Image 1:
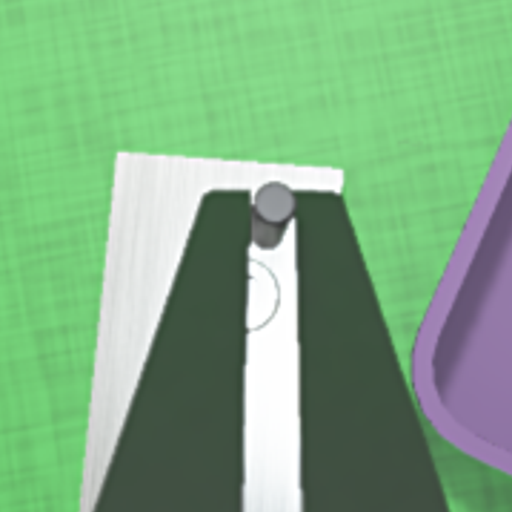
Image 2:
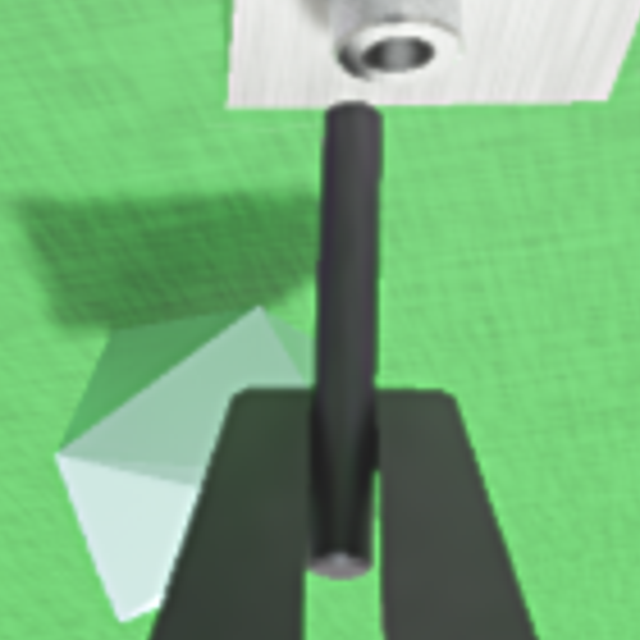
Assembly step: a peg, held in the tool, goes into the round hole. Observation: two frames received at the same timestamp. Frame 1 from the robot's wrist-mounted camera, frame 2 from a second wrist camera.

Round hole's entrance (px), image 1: (241, 294)
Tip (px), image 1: (267, 232)
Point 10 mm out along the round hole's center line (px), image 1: (234, 290)
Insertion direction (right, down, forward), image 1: [0.10, 0.20, 0.97]
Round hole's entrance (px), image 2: (398, 54)
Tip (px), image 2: (353, 112)
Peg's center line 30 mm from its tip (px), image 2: (341, 516)
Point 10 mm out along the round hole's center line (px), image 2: (410, 185)
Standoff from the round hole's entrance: 0.3 mm
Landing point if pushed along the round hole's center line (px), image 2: (352, 108)
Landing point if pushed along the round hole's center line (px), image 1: (267, 233)
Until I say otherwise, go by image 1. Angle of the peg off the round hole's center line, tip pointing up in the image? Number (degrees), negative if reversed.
+0.1
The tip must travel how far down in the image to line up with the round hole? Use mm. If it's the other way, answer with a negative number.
+7.4
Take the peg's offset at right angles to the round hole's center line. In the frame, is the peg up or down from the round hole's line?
It's up from the line in the frame.
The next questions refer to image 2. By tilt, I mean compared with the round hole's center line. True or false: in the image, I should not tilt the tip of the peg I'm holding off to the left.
False
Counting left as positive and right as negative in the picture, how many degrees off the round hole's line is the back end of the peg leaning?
5.3°
